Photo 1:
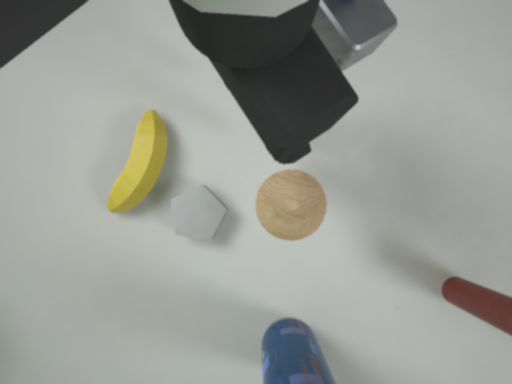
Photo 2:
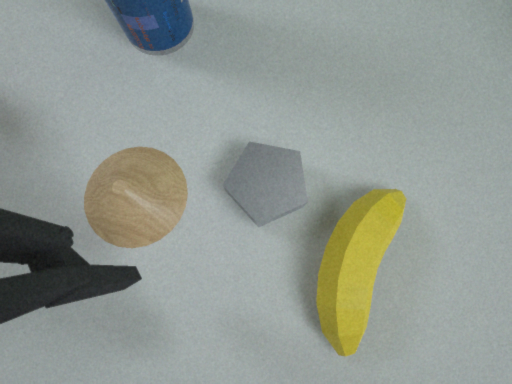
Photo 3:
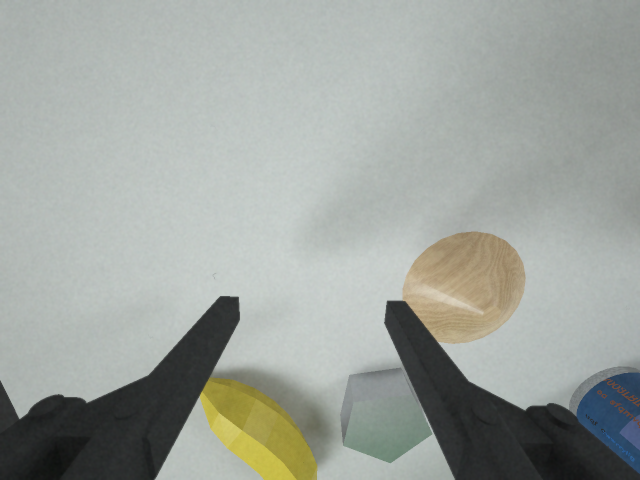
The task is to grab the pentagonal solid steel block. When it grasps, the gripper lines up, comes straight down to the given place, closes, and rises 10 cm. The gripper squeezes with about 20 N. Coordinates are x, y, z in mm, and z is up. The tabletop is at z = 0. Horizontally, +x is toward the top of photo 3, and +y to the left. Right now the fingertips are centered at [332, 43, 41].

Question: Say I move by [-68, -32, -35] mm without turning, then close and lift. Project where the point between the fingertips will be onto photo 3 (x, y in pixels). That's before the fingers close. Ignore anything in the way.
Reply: [368, 379]

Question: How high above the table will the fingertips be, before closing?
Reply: 6 mm

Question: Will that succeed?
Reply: No

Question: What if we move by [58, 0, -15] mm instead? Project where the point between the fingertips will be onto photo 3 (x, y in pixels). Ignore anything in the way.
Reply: [312, 155]

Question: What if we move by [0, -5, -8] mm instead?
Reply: [325, 300]
